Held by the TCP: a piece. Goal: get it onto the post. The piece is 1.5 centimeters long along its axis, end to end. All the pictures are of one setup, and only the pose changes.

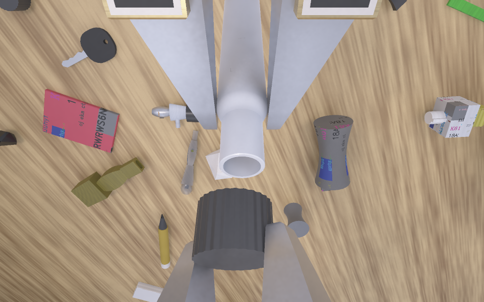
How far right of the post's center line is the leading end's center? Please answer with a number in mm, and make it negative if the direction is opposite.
-2

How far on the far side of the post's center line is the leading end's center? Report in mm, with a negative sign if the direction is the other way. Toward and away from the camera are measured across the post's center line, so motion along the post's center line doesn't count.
1

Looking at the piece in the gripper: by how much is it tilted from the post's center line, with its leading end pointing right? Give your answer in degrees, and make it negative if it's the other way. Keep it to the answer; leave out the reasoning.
0
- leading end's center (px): [235, 205]
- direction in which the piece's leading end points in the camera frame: [0.01, -0.81, 0.59]
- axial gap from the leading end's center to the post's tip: 12 mm

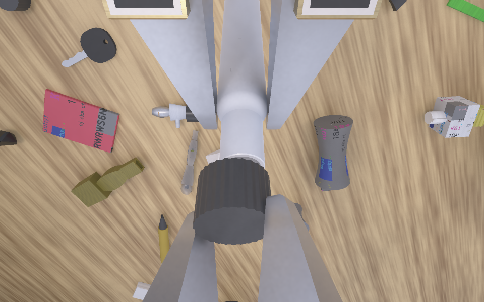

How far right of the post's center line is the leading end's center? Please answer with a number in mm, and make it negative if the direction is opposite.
-2

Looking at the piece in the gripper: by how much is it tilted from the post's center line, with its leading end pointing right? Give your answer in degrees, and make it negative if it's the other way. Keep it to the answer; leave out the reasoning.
-1
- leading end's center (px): [233, 180]
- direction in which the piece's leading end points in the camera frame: [-0.01, -0.74, 0.67]
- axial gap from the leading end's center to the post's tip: 5 mm

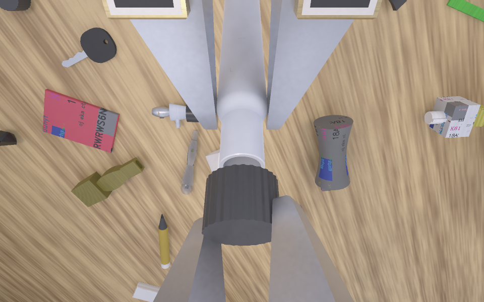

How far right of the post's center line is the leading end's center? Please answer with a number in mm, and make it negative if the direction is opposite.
0

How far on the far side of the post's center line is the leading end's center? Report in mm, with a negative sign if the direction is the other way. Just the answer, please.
0

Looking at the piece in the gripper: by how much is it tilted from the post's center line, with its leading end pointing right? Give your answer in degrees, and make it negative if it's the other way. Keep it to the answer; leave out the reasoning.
0
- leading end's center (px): [241, 183]
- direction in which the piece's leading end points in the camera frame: [0.00, -0.82, 0.58]
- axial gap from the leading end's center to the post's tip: 5 mm

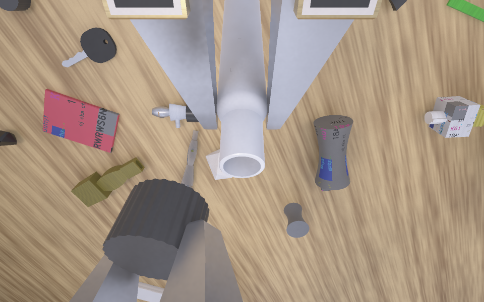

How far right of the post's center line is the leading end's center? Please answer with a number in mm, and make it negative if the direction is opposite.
-19

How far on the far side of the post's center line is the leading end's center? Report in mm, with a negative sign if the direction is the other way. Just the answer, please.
-1

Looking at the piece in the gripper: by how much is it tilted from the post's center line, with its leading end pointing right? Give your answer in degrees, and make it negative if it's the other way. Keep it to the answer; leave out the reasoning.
8
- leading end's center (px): [170, 205]
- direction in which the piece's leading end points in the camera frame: [0.11, -0.67, 0.73]
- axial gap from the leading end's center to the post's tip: 14 mm

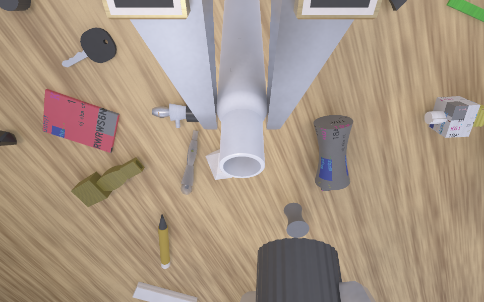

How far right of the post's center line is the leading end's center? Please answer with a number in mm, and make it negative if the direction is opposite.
14

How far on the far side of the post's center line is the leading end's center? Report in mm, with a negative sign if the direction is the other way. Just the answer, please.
6

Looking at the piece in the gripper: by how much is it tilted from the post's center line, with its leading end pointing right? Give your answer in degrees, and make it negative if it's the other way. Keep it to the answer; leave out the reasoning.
4
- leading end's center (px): [296, 254]
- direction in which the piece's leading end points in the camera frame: [0.08, -0.75, 0.66]
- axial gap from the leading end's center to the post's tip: 24 mm

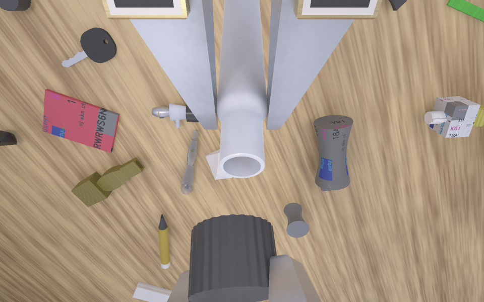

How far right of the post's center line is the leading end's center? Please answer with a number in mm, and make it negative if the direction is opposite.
-2

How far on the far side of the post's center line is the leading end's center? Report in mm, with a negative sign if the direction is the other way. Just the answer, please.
-1

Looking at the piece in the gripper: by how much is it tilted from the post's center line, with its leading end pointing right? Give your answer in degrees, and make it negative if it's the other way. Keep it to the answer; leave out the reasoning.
-4
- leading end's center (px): [232, 231]
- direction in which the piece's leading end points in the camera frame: [-0.06, -0.79, 0.61]
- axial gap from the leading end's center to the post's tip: 20 mm

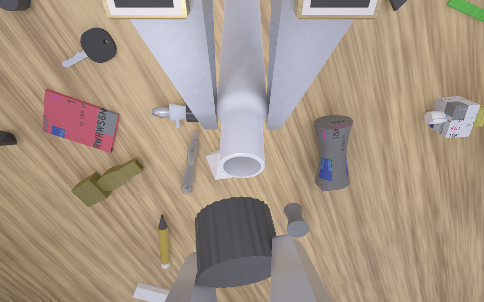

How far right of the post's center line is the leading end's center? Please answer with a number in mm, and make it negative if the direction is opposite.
-2

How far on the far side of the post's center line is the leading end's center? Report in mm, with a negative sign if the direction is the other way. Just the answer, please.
2

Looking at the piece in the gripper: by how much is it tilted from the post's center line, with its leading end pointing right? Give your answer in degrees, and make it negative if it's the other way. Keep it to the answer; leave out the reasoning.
-9
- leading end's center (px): [232, 217]
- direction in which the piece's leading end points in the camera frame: [-0.16, -0.74, 0.66]
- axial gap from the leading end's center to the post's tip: 15 mm

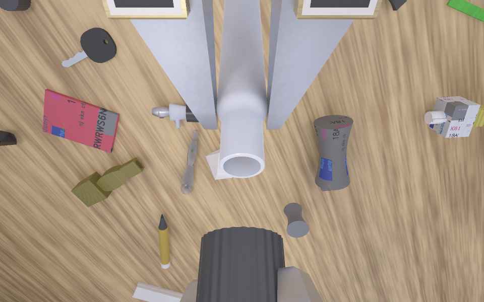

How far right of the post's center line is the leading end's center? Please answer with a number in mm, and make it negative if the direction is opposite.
0

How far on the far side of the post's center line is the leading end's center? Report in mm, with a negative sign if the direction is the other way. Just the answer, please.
0

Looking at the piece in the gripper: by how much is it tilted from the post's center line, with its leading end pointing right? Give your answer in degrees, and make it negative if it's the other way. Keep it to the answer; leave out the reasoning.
0
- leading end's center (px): [241, 240]
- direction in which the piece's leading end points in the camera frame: [0.00, -0.81, 0.58]
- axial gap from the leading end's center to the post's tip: 22 mm
